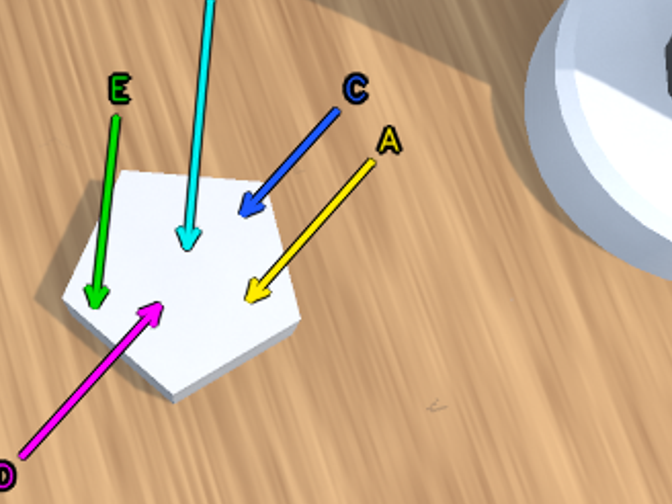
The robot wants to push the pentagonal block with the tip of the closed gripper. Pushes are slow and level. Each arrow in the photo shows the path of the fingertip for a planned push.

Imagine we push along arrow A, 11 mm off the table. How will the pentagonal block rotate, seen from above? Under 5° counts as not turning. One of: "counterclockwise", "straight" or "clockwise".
clockwise
